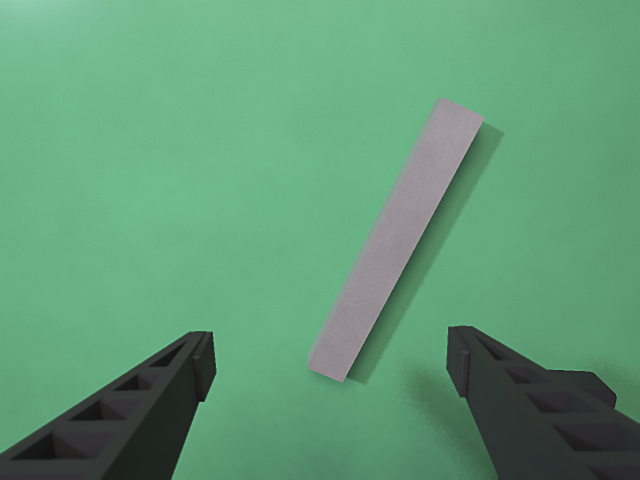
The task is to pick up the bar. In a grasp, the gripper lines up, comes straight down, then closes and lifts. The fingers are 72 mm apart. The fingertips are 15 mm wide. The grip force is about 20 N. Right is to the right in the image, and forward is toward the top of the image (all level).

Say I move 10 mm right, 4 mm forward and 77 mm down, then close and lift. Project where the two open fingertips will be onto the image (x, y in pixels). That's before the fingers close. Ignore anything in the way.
[273, 262] and [427, 259]

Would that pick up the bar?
Yes.
